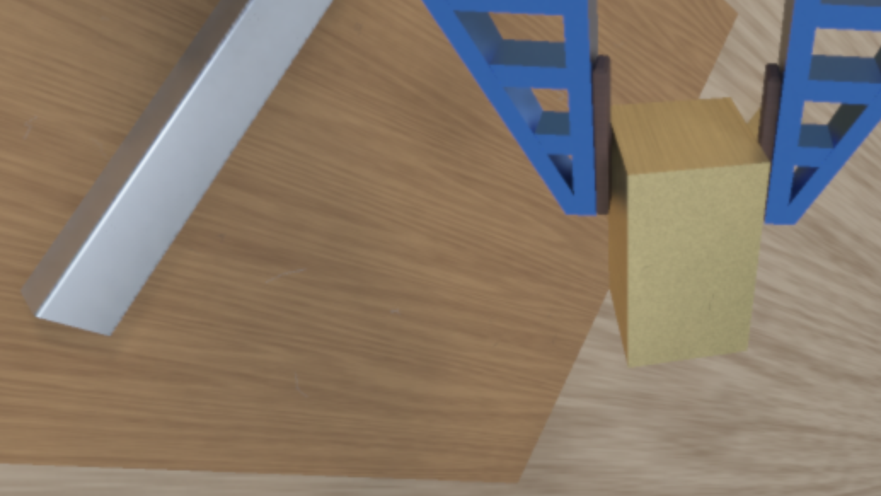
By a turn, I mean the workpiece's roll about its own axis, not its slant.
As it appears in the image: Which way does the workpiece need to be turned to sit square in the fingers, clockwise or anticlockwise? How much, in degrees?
15° clockwise
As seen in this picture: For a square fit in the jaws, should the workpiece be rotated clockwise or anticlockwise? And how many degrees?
15° clockwise
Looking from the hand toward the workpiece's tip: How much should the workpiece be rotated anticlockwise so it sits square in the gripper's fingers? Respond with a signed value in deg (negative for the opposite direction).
-15
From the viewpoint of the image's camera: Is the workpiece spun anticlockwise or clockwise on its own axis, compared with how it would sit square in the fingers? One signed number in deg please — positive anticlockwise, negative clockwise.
+15
